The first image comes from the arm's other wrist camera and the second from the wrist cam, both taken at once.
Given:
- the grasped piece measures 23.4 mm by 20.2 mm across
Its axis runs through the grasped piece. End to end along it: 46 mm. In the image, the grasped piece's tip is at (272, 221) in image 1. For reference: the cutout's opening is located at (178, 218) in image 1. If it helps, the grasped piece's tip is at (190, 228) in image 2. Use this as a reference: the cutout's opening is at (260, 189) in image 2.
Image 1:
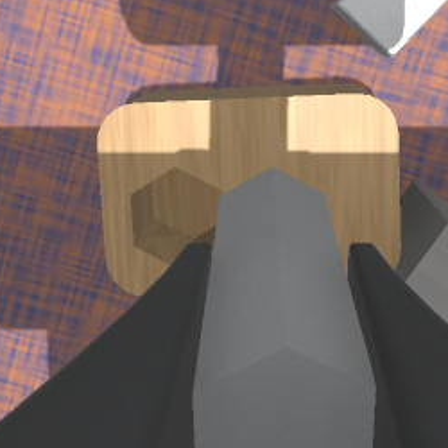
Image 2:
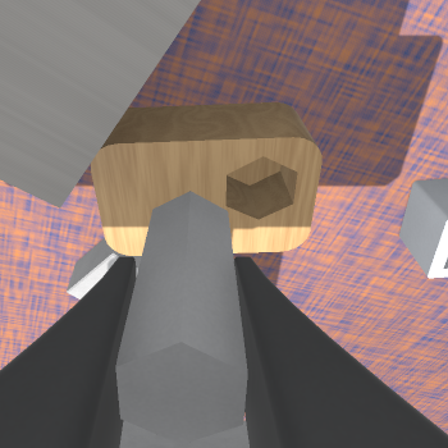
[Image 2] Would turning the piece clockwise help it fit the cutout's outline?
No.
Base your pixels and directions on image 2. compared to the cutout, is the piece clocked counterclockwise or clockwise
clockwise
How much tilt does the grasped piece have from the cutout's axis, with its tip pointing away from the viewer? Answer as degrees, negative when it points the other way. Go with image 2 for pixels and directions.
10
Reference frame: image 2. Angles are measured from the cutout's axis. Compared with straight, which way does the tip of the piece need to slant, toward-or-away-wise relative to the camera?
Toward the camera
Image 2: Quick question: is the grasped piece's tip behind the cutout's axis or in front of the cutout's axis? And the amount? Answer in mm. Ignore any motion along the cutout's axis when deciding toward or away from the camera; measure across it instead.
0 mm
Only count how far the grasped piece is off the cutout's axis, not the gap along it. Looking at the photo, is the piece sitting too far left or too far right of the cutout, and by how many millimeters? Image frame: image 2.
Too far left, 22 mm
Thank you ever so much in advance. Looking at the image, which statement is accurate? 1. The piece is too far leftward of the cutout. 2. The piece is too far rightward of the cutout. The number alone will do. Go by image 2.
1
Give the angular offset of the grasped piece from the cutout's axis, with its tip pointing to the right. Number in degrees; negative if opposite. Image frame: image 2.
1
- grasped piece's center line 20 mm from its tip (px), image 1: (276, 286)
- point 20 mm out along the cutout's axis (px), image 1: (156, 258)
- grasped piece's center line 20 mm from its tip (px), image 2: (187, 280)
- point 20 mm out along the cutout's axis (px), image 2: (275, 239)
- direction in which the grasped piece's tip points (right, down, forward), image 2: [0.05, -0.35, 0.94]
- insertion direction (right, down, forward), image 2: [0.00, -0.50, 0.87]
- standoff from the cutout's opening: 12 mm
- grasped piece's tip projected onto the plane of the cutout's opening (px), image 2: (189, 200)
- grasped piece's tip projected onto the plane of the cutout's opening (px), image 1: (273, 201)
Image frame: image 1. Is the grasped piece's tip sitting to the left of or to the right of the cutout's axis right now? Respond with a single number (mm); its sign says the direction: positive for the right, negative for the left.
19
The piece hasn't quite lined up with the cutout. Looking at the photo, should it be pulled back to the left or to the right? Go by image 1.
It should be pulled back to the left.
